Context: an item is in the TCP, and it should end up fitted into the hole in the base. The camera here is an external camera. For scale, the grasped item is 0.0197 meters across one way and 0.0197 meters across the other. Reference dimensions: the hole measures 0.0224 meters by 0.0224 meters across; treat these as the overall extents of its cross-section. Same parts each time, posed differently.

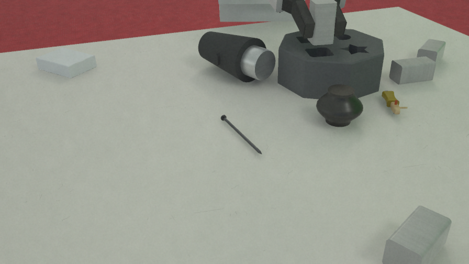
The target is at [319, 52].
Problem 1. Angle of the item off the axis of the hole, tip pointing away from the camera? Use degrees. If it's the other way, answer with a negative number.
0.0

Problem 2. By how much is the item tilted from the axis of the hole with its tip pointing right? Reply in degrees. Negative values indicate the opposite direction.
0.0

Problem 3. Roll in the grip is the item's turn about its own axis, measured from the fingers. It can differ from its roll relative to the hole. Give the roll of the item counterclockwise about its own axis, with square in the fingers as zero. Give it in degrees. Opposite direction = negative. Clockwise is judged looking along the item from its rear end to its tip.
0.0
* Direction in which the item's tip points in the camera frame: [0.02, 0.86, 0.51]

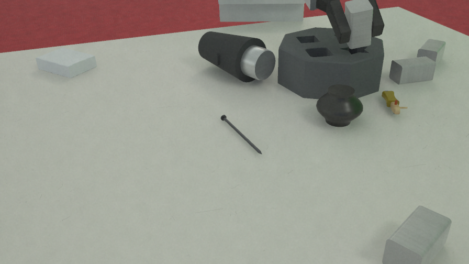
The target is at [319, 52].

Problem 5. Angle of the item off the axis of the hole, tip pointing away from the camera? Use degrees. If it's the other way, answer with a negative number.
17.2

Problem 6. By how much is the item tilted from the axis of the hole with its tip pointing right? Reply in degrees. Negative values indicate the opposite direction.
4.3

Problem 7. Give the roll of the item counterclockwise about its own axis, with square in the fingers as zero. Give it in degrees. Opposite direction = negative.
-0.9
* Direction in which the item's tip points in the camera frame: [0.16, 0.68, 0.71]

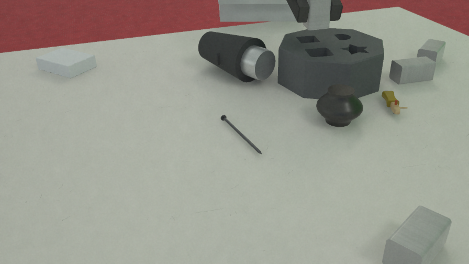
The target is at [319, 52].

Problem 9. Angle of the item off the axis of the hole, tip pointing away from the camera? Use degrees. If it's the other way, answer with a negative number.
0.5

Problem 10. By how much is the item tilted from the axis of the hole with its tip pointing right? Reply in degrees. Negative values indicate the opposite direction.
1.5

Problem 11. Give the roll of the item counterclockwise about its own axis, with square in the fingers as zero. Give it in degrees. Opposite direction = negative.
0.6
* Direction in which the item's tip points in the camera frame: [0.05, 0.86, 0.51]

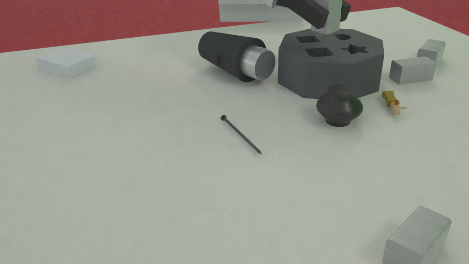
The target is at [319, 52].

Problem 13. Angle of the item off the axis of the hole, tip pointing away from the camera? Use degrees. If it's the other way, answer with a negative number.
0.2

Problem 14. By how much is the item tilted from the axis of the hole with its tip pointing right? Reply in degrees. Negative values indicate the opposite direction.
-0.1

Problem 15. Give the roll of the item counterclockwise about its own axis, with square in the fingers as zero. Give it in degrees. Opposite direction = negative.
3.7
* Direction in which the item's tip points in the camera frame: [0.02, 0.86, 0.51]

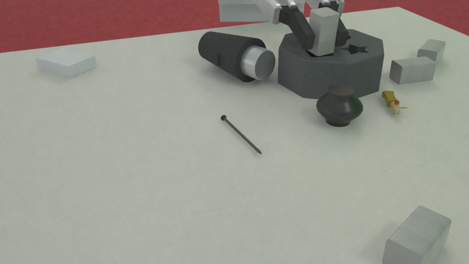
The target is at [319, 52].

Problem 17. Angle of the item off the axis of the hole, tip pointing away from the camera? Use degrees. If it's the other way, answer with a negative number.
3.9

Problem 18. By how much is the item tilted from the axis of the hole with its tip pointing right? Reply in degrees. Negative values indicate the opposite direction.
-2.9

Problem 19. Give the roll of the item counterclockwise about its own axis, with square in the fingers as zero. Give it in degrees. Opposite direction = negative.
13.9
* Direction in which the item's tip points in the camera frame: [-0.02, 0.82, 0.57]

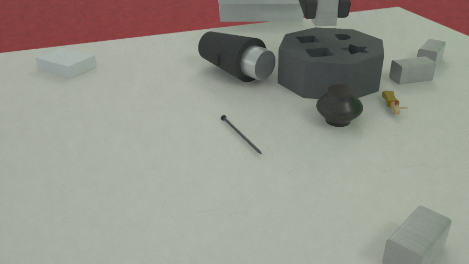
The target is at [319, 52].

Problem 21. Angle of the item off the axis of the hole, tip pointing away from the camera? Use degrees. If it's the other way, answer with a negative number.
-0.9

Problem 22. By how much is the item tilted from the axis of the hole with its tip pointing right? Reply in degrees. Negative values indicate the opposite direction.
-0.6

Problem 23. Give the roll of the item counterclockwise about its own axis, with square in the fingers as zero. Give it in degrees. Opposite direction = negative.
0.0
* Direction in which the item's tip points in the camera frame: [0.01, 0.87, 0.50]

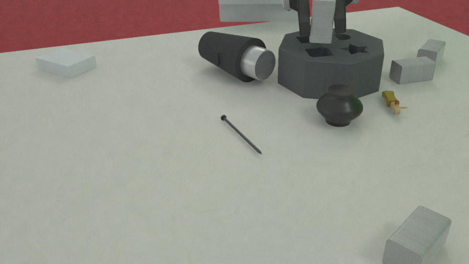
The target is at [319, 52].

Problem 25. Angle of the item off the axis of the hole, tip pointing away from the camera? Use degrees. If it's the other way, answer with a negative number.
-5.6

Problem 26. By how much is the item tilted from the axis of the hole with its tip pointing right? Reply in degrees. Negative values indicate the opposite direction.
-1.1

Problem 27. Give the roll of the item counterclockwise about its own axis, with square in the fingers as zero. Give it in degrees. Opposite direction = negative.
0.8
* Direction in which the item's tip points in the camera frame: [-0.02, 0.90, 0.43]

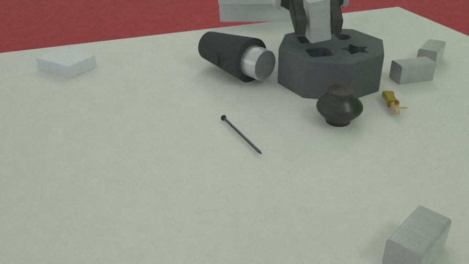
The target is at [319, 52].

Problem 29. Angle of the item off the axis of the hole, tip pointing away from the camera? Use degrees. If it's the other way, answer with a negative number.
4.1

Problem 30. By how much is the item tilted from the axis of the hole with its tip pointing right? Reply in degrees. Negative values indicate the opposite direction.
6.8

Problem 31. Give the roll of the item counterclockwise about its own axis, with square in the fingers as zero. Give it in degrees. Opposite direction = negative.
8.2
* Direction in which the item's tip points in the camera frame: [0.15, 0.83, 0.54]
